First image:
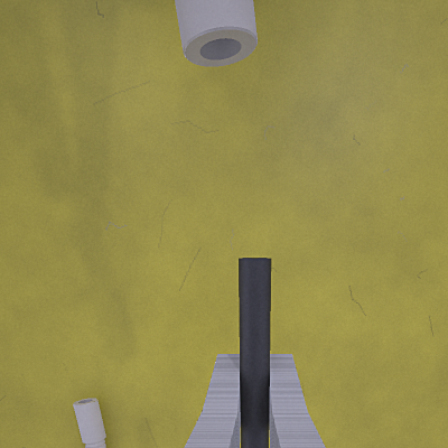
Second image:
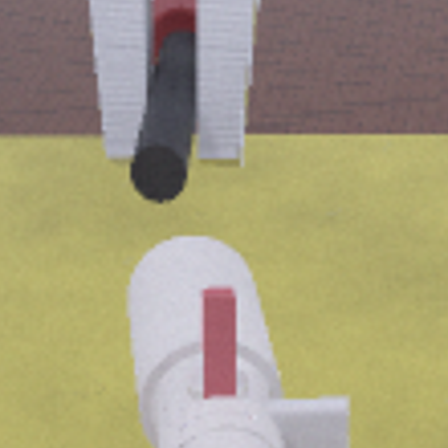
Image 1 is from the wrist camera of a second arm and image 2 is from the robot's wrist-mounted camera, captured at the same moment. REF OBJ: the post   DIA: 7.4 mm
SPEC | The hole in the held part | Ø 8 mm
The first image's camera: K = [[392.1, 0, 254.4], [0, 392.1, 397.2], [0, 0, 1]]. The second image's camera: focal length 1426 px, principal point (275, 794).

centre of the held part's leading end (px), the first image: (220, 49)
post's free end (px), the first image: (254, 258)
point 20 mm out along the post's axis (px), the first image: (254, 153)
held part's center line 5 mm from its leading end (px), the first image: (216, 16)
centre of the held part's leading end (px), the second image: (191, 298)
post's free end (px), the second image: (158, 173)
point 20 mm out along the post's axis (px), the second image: (145, 234)
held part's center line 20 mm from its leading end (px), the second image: (207, 384)
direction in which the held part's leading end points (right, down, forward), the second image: [-0.12, -0.68, 0.72]
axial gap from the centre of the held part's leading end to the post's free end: 37.1 mm
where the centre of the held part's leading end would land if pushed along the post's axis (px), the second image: (208, 177)
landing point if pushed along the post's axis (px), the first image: (225, 258)
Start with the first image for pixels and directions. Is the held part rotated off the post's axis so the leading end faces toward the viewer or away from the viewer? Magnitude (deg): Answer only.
1° toward
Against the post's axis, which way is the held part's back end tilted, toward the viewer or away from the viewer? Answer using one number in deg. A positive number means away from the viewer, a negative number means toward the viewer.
+1
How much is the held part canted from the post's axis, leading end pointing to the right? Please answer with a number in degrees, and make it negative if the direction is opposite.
+8
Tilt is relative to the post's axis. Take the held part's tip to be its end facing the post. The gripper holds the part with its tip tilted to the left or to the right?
The tip is tilted to the right.
